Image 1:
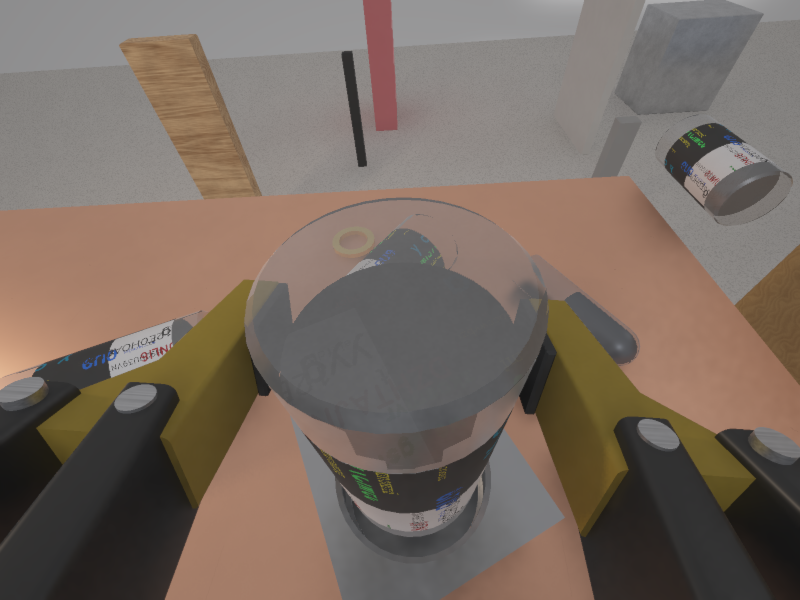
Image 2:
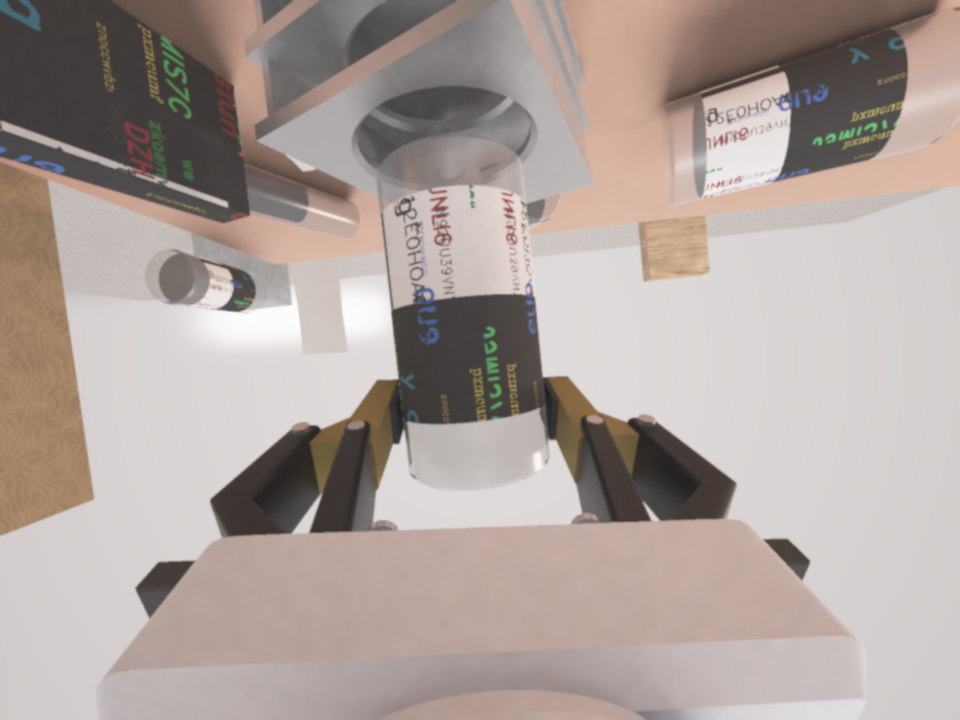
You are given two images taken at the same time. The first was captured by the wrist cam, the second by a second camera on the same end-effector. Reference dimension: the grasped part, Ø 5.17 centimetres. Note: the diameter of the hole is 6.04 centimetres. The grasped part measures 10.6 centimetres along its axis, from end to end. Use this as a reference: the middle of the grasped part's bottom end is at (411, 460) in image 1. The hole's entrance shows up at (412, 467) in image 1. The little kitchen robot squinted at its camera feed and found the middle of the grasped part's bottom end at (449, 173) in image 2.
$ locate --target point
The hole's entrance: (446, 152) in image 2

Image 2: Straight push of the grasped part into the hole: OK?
Yes. It's lined up and straight, so push it straight in.
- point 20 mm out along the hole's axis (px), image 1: (410, 452)
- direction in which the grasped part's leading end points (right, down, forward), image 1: [0.05, 0.64, 0.76]
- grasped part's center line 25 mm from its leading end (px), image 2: (457, 243)
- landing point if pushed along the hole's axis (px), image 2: (447, 152)
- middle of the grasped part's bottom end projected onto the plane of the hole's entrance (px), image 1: (411, 465)
